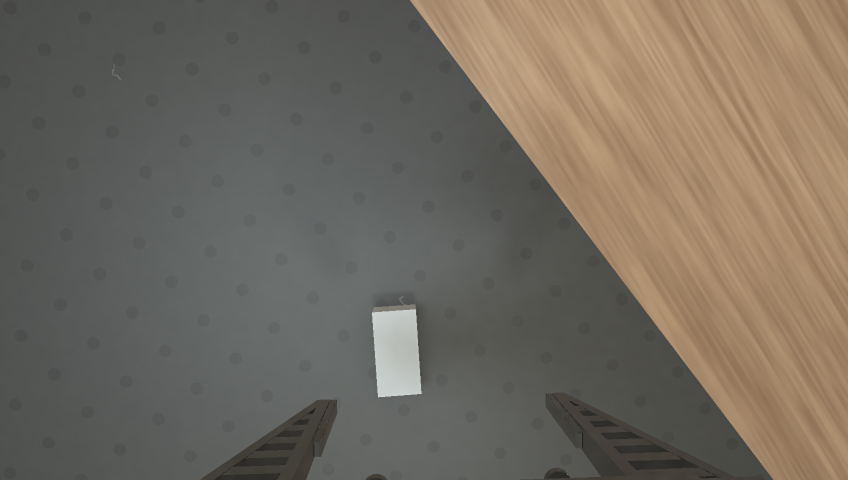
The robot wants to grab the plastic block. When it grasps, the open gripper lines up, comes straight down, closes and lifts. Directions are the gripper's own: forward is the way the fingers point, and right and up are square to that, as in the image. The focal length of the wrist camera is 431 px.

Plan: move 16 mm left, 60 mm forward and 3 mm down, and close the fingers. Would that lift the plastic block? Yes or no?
Yes
